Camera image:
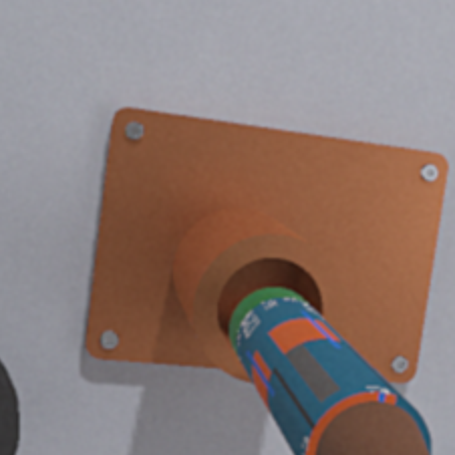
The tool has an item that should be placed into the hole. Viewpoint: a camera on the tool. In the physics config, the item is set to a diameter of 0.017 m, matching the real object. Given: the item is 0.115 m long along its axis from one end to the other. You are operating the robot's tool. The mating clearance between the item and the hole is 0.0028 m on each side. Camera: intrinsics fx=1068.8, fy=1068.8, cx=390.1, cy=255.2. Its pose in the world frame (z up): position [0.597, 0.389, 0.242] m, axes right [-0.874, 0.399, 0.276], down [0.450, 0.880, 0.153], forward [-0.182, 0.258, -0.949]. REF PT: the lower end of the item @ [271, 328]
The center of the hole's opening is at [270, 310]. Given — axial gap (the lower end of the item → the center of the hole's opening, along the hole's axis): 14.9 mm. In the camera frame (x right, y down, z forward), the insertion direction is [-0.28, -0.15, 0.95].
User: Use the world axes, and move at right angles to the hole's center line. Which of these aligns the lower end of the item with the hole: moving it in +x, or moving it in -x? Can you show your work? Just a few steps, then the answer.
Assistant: Move right ≈ 2.4 mm, along [-0.91, 0.42, 0.00]
Move down in the image ≈ -0.6 mm, along [0.42, 0.91, 0.00]
x: 2.4 × -0.91 + -0.6 × 0.42 = -2.4 mm
Answer: -x
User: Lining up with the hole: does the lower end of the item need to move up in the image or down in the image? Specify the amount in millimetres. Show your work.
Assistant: Leading end at [271, 328], hole at [270, 310]
Gap along the axis ≈ 14.9 mm
Pushed straight in, it lands at [259, 313]
Its miss has a component of 2.7 px down in the image
Scale that way ≈ 4.64 px/mm
Offset = 2.7 / 4.64 = 0.6 mm
Answer: up, 0.6 mm
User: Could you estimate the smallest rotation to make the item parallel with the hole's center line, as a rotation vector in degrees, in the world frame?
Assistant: [0, 0, 0]
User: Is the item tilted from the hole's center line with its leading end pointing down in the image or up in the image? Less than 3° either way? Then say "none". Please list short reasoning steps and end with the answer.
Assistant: Leading end at [271, 328]
50 mm back along its center line: [325, 398]
If it were straight, that would be at [327, 399]
The difference has a component of 1.3 px up in the image
At about 6.3 px/mm, that's 1.3 / 6.3 = 0.2 mm
Its rear end leans asin(0.2 / 50) = 0° that way
Answer: none
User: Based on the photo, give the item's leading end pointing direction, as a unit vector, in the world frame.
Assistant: [0.00, 0.01, -1.00]
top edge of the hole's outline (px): [269, 257]
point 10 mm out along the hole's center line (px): [279, 320]
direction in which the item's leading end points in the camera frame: [-0.27, -0.15, 0.95]
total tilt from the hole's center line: 0°
